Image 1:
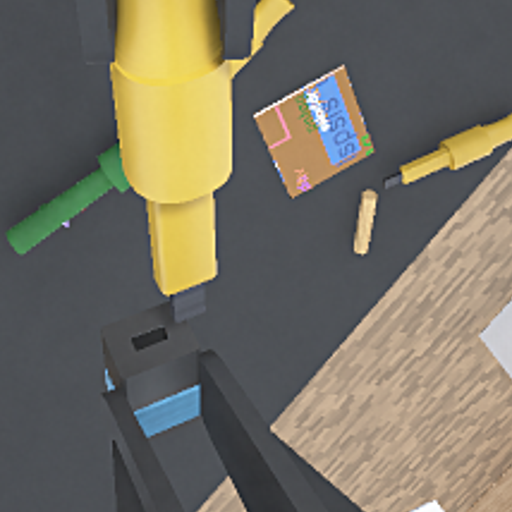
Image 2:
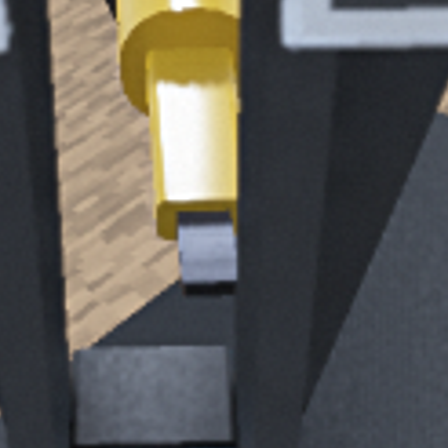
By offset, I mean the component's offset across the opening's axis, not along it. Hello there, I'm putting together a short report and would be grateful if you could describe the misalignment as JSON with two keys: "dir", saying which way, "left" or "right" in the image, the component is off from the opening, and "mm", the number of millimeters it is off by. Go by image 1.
{"dir": "right", "mm": 6.9}

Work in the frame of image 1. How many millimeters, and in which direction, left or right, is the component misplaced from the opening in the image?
6.9 mm, right

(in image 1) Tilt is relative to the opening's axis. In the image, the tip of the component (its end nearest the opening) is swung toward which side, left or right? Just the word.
right

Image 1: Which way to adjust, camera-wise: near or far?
Far.

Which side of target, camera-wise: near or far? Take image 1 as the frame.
Near.
